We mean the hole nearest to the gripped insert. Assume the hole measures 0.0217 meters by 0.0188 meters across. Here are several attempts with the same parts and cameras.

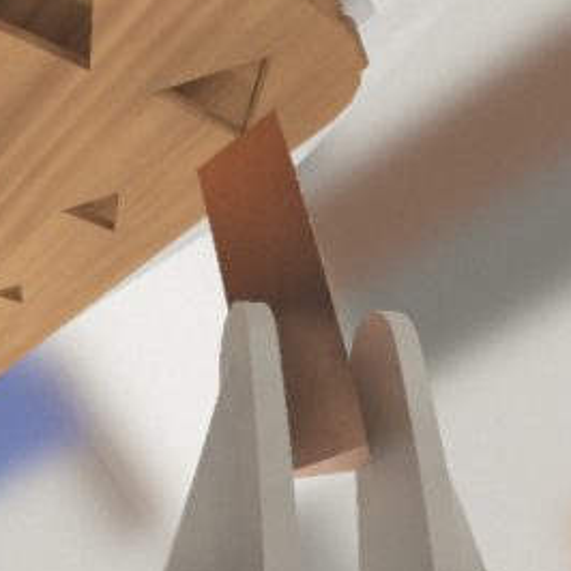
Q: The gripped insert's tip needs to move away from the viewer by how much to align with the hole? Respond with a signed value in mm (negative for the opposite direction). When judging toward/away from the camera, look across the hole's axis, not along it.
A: -2
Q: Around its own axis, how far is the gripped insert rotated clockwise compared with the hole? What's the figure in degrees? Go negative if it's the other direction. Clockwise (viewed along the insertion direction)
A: -27
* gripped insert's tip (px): x=256, y=150

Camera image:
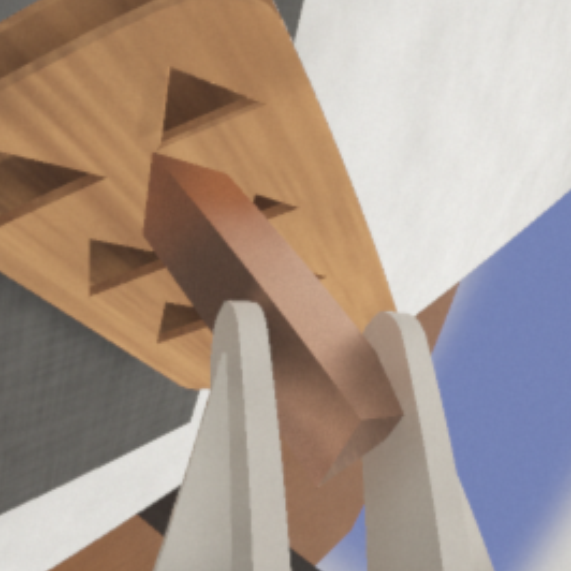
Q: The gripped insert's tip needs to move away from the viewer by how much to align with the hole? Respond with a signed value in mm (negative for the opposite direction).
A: -2
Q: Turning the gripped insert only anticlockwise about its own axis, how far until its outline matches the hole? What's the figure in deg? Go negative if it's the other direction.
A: 5
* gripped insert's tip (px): x=174, y=187
